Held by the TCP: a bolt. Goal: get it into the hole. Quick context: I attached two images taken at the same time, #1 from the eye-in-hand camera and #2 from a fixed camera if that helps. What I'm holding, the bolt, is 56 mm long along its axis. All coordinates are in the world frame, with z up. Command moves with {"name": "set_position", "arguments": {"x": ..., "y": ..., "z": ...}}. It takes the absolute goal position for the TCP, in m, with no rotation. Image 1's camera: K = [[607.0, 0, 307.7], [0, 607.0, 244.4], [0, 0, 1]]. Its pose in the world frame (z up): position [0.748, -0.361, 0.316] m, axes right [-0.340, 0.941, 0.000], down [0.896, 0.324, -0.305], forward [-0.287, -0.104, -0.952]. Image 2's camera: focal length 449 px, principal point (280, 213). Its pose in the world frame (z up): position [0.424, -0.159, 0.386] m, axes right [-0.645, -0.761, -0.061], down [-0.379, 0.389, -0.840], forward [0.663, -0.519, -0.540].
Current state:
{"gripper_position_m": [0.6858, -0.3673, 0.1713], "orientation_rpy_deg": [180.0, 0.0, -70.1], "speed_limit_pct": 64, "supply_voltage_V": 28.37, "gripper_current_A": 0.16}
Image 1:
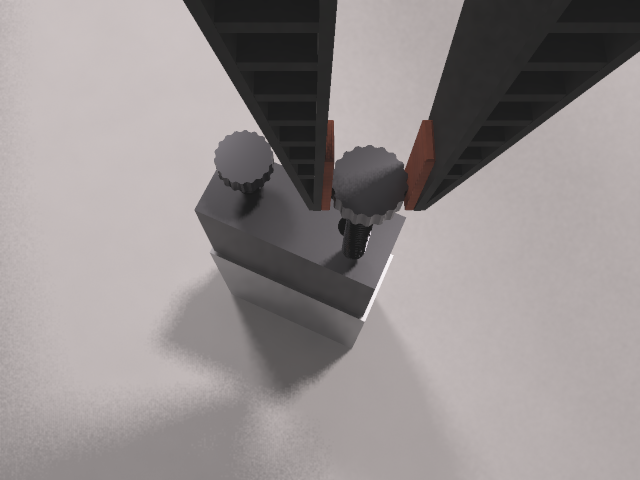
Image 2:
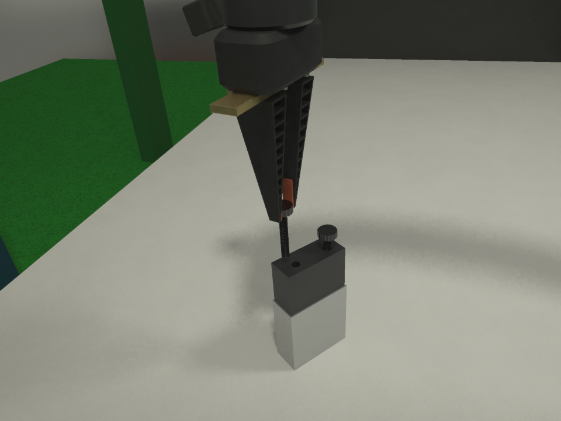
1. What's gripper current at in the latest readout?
0.16 A

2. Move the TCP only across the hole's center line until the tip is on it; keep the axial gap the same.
{"name": "set_position", "arguments": {"x": 0.6762, "y": -0.3711, "z": 0.1713}}
